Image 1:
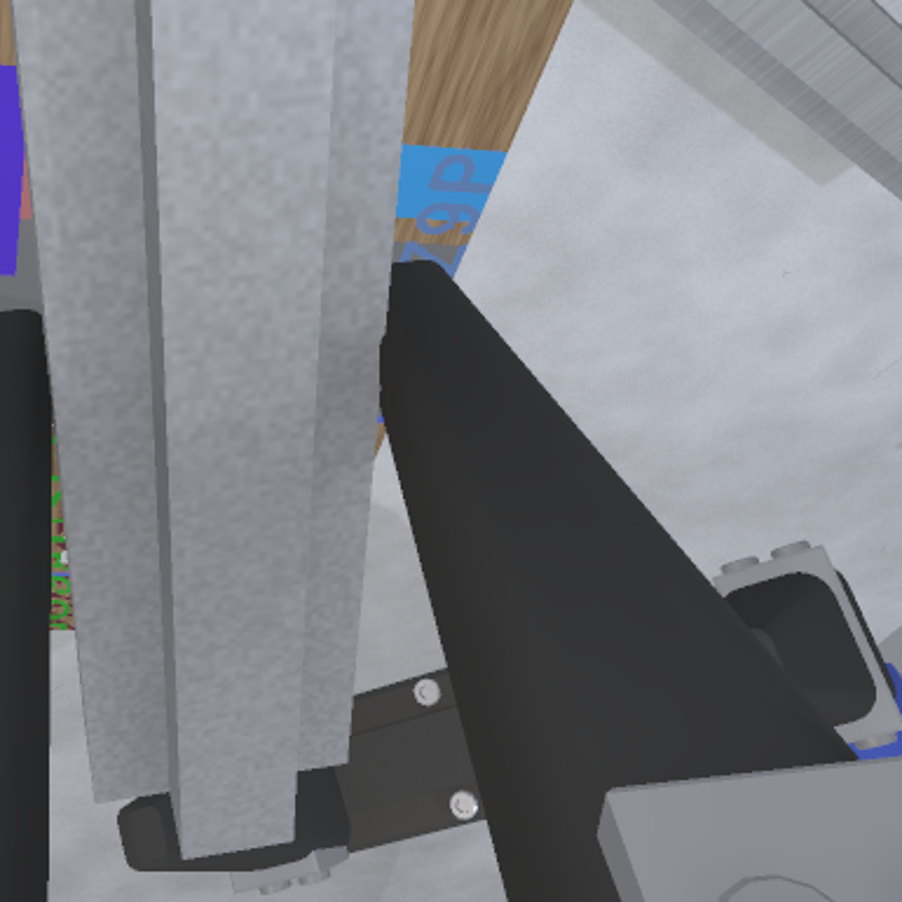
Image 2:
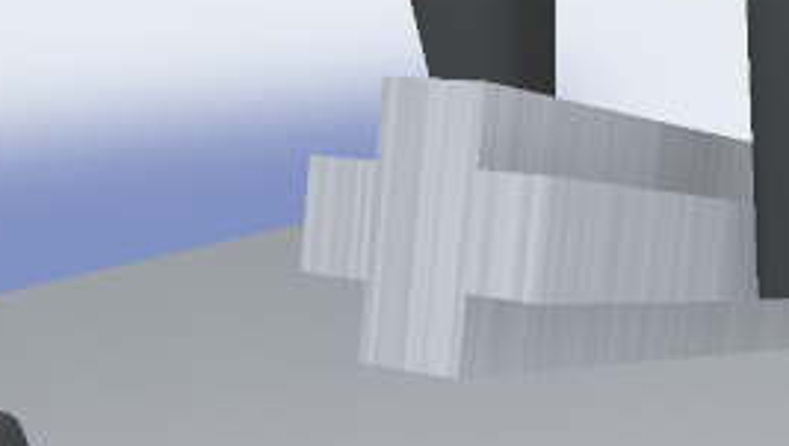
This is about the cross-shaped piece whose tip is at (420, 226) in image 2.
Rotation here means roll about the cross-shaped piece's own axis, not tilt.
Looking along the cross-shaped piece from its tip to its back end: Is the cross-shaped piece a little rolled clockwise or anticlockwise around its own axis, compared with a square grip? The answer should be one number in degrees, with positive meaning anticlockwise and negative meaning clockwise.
-6.7

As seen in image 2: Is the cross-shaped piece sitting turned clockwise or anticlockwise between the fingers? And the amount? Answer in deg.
6.7 degrees clockwise

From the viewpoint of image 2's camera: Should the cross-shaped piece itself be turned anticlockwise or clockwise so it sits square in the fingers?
anticlockwise

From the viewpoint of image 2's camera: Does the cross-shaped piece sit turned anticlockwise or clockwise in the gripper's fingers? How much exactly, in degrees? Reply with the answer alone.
6.7 degrees clockwise
